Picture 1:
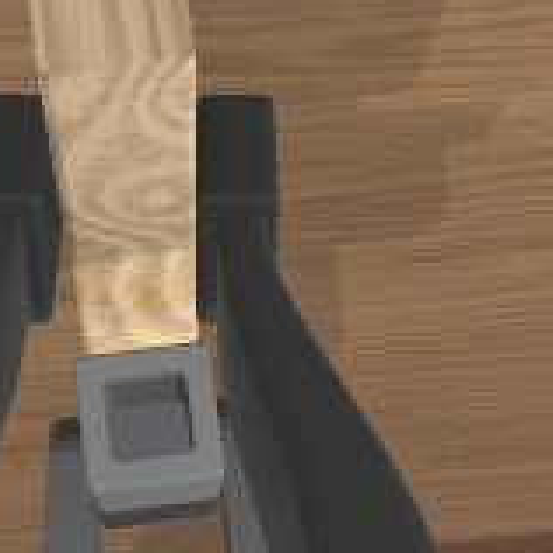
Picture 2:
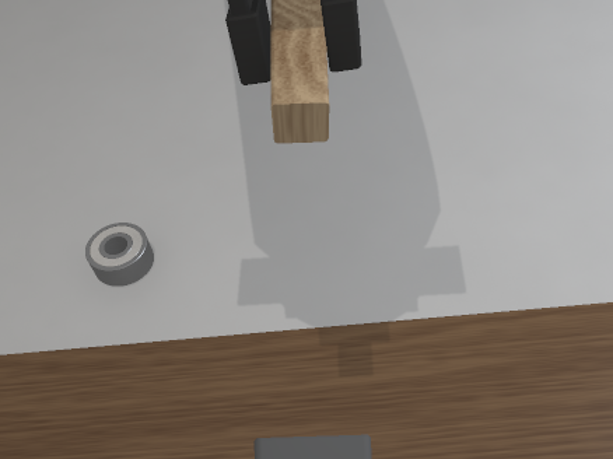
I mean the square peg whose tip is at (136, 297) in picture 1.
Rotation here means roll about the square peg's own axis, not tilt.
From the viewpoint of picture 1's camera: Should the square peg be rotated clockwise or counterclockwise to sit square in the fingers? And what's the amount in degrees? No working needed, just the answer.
Clockwise, 8 degrees

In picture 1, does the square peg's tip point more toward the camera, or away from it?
Away

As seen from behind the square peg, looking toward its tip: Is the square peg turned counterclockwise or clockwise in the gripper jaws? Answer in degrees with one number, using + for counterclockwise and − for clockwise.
8

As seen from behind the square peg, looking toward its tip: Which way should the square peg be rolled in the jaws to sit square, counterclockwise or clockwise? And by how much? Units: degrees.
Clockwise, 8 degrees
